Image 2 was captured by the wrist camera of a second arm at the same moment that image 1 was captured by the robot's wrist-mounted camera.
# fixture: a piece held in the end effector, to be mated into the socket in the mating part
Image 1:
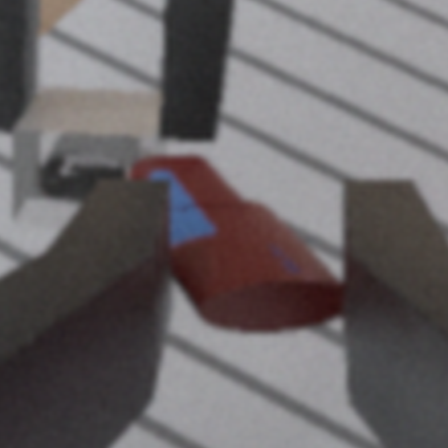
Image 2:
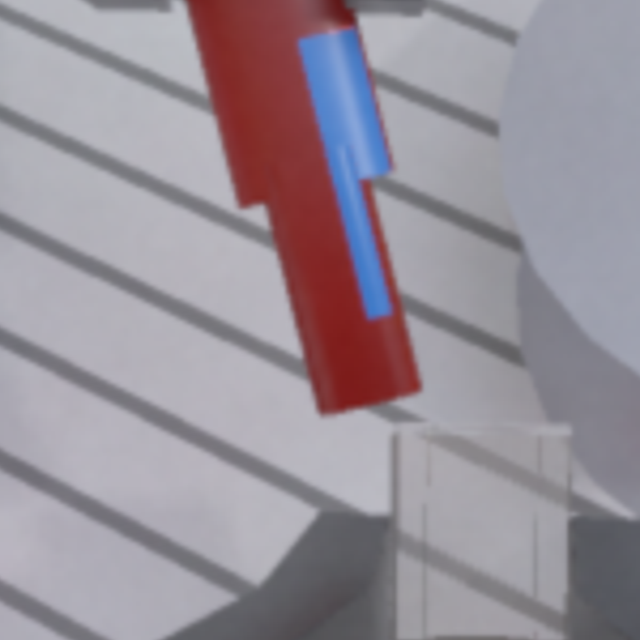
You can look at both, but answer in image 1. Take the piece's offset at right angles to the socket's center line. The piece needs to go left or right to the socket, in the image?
Left
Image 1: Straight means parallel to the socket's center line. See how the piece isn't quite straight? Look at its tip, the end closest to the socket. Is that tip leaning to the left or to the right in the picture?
Left
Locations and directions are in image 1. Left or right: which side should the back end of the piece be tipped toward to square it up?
Left
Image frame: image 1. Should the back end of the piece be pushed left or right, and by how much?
Left, 15°
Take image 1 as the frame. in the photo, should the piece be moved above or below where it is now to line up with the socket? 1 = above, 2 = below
2
